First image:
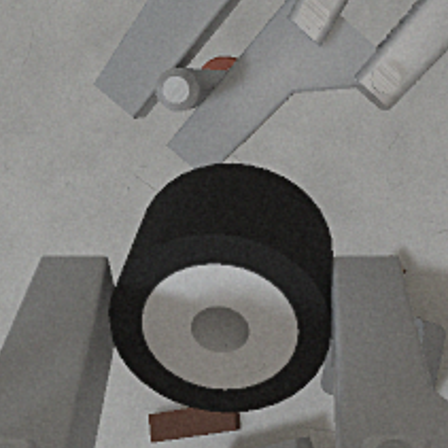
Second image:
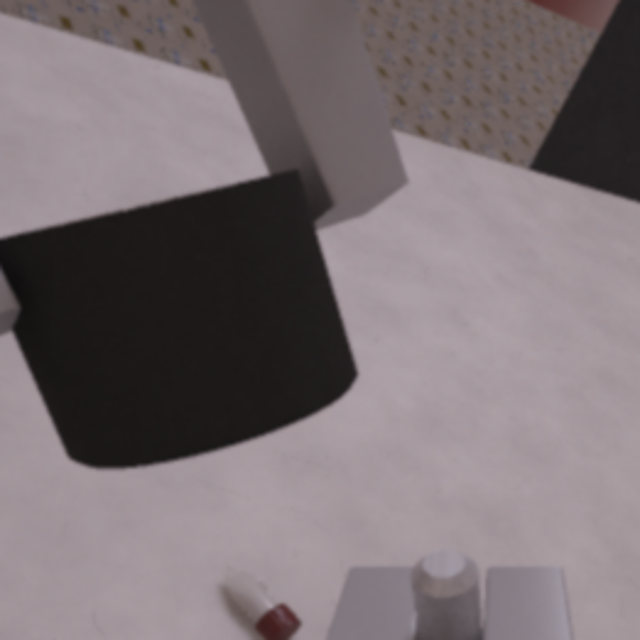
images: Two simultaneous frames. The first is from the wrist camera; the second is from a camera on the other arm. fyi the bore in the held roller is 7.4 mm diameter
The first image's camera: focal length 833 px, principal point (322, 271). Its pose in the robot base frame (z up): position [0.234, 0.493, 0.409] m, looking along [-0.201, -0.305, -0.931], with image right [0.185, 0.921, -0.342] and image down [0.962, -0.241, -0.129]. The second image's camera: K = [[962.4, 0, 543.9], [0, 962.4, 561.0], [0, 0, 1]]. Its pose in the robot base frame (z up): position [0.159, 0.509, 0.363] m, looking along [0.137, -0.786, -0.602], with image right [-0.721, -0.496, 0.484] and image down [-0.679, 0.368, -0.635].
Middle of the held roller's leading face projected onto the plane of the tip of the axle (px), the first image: (242, 235)
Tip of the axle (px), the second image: (444, 563)
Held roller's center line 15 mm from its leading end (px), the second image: (162, 259)
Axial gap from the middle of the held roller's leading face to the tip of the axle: 10 mm
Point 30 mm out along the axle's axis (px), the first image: (132, 94)

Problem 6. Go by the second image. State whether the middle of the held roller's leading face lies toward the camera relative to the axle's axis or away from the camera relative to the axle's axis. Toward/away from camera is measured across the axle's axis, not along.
Away

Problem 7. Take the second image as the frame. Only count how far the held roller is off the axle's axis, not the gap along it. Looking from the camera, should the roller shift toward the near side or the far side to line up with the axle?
Near side
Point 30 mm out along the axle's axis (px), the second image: (416, 264)
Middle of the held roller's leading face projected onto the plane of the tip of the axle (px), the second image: (240, 495)
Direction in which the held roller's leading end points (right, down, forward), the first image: [0.02, -0.55, 0.84]
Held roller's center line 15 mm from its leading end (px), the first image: (224, 307)
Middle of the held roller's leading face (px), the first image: (236, 247)
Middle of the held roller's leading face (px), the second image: (220, 416)
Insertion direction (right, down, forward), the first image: [-0.01, -0.23, 0.97]

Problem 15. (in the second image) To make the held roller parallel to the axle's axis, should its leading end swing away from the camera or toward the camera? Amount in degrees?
Away, 19°
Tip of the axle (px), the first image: (175, 89)
